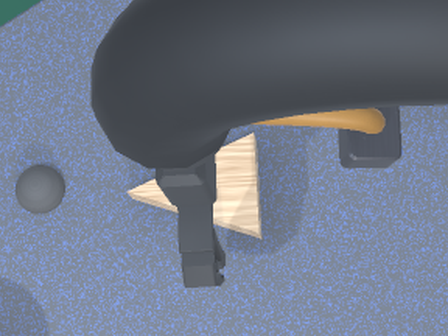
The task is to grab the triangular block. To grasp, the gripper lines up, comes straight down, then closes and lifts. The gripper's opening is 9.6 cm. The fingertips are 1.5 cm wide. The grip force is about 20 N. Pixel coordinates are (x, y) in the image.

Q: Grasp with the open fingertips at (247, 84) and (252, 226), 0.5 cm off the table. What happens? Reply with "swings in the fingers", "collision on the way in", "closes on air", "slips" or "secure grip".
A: collision on the way in
